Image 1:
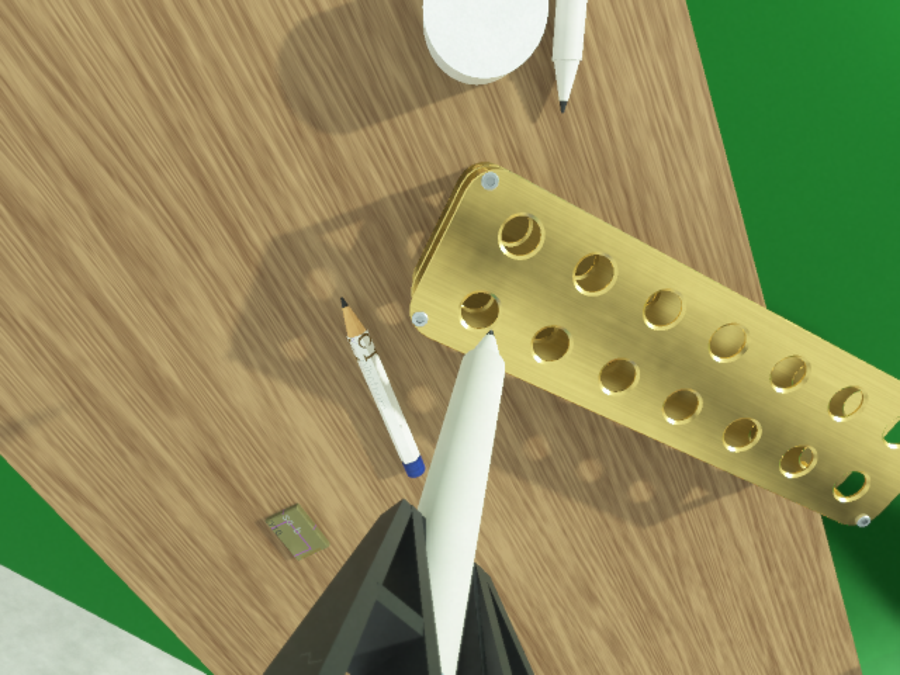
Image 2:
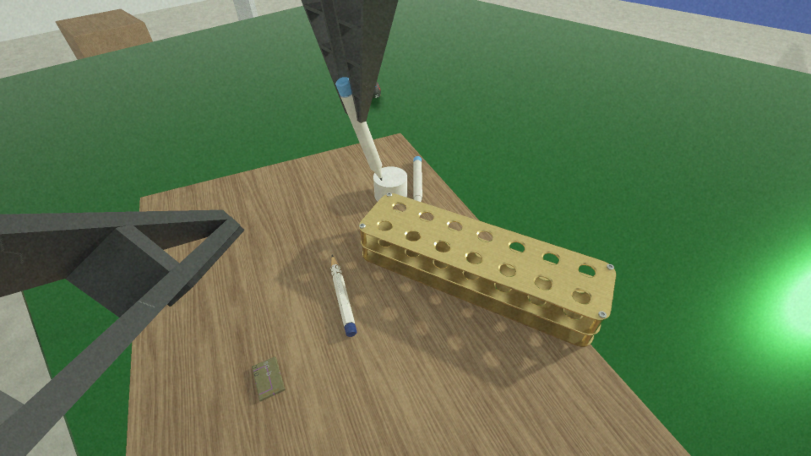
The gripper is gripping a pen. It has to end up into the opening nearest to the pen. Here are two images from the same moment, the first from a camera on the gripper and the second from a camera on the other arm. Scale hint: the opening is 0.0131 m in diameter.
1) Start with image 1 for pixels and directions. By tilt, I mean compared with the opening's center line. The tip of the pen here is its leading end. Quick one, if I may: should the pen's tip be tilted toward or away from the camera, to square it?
Away

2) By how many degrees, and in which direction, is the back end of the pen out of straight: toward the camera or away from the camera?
4°, away from the camera

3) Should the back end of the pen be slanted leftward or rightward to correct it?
It should be slanted rightward.

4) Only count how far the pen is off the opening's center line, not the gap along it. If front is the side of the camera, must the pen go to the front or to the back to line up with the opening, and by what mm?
To the back, 10 mm.

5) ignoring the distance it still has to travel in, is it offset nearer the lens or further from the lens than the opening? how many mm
nearer the lens, 10 mm
